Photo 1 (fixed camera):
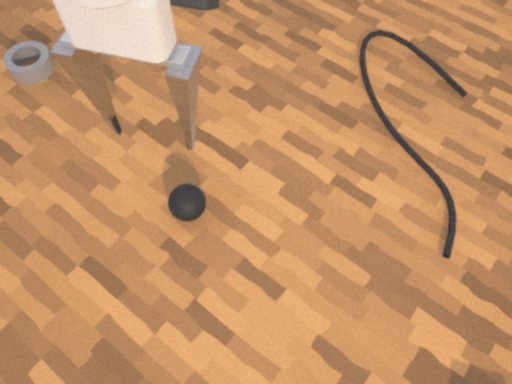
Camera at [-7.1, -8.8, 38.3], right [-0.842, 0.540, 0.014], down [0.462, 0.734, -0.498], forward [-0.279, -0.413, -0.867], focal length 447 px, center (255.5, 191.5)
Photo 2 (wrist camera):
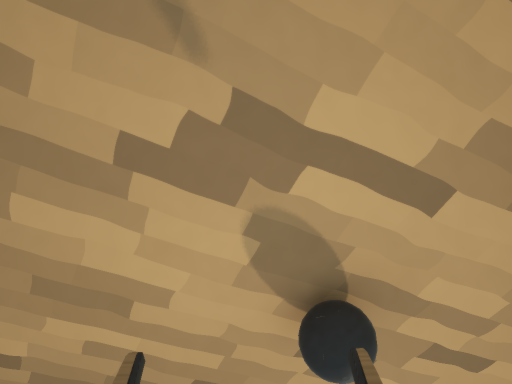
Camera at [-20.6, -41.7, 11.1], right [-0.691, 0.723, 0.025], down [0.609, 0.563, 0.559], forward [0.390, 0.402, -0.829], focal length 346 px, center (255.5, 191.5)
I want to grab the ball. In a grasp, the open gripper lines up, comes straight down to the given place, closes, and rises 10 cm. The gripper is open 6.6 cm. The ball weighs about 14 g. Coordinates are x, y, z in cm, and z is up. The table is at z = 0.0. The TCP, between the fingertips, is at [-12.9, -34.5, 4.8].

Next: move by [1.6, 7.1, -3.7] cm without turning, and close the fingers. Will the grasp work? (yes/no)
no

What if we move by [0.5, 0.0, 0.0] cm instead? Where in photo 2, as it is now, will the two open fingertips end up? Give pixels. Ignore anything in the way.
[135, 362] and [336, 359]
